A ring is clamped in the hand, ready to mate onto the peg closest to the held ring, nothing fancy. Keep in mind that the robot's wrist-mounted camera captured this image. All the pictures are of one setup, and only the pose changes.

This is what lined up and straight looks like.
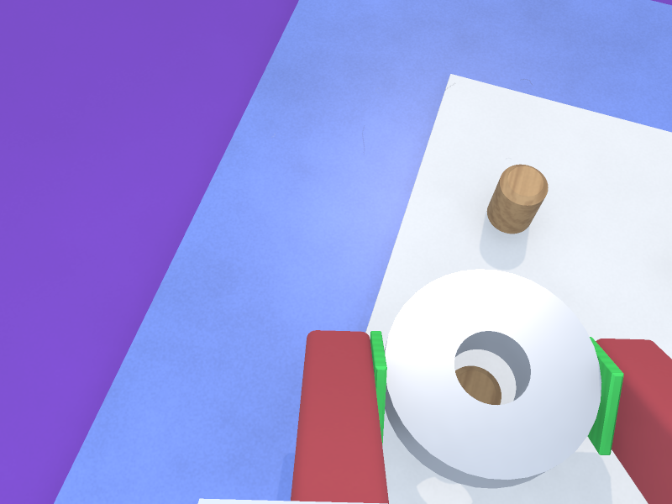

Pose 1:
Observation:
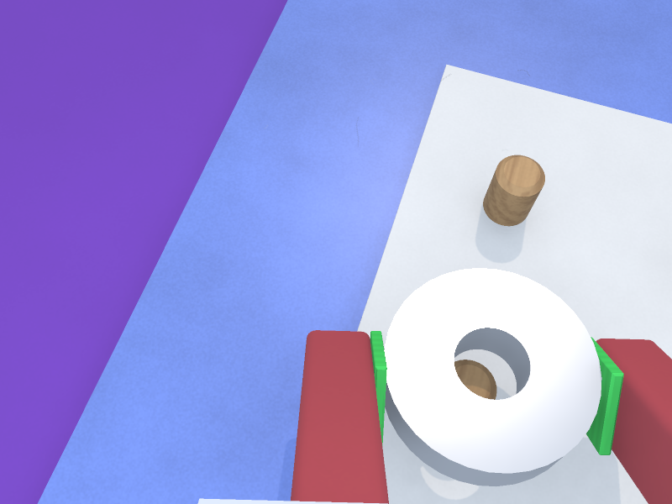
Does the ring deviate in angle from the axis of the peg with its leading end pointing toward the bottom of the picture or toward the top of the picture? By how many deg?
down, 4°
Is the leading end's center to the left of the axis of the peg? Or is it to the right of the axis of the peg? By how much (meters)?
right, 0.0020 m
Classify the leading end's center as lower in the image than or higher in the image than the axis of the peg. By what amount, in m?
0.0000 m
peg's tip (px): (469, 385)
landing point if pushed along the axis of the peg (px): (478, 385)
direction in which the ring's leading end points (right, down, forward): [-0.01, 0.50, 0.86]

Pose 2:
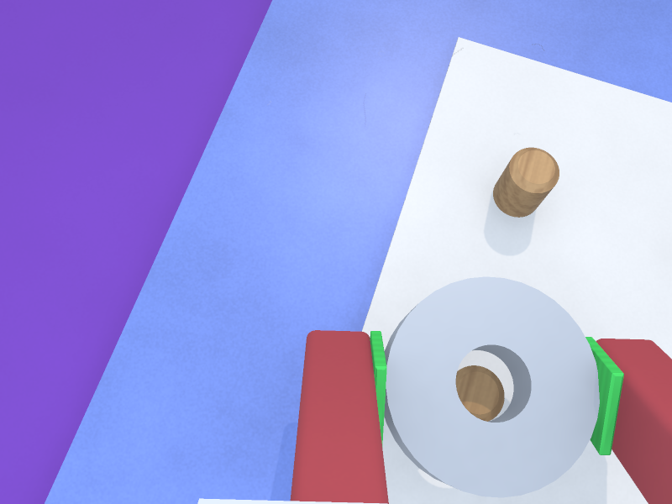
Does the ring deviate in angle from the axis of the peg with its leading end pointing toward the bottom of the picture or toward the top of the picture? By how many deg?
up, 6°
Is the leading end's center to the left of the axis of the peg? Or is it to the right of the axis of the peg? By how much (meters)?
left, 0.0004 m
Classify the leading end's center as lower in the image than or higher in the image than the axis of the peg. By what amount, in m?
higher, 0.0011 m
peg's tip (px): (478, 392)
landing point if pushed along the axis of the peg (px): (475, 387)
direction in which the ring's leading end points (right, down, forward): [-0.06, 0.23, 0.97]

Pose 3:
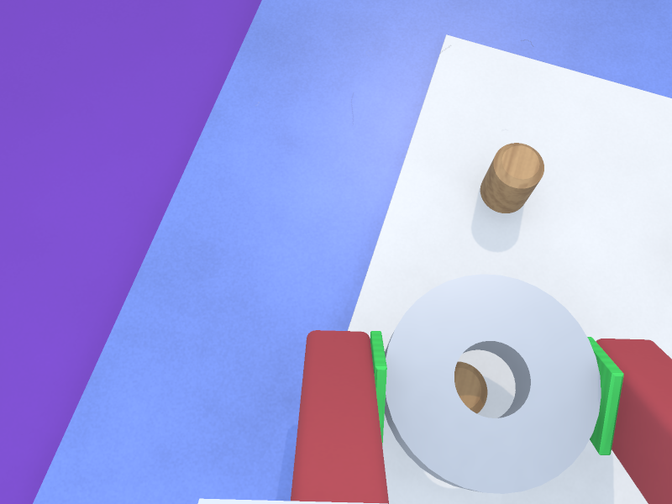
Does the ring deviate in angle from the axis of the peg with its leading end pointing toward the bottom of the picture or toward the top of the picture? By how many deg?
up, 3°
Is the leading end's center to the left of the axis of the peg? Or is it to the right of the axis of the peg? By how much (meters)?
right, 0.0040 m
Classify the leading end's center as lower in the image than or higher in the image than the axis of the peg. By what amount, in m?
higher, 0.0005 m
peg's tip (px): (460, 388)
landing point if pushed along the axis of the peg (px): (478, 386)
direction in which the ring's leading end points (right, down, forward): [-0.01, 0.29, 0.96]
